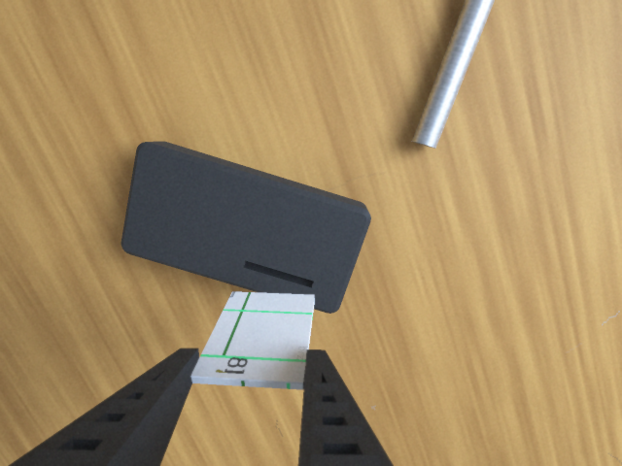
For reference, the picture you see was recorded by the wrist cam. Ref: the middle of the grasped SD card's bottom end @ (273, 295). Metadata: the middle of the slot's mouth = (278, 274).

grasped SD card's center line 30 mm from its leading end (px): (248, 376)
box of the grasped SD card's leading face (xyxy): [232, 291, 314, 300]
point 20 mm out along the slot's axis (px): (269, 300)
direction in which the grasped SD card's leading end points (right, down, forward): [0.08, -0.42, 0.90]
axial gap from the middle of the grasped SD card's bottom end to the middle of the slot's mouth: 19.1 mm
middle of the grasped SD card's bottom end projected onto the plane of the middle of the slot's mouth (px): (281, 271)
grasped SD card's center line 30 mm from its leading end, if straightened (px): (252, 357)
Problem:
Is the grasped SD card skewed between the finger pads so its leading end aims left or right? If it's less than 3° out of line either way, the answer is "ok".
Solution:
right
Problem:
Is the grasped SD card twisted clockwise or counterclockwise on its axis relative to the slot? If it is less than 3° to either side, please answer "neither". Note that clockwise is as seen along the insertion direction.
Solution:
counterclockwise
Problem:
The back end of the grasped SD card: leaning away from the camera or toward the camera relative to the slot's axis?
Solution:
away
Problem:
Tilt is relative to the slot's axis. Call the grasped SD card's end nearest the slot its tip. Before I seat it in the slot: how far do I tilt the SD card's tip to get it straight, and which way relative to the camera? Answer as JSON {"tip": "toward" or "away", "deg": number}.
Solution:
{"tip": "away", "deg": 10}
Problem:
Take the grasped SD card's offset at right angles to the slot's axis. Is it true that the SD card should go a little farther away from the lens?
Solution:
Yes
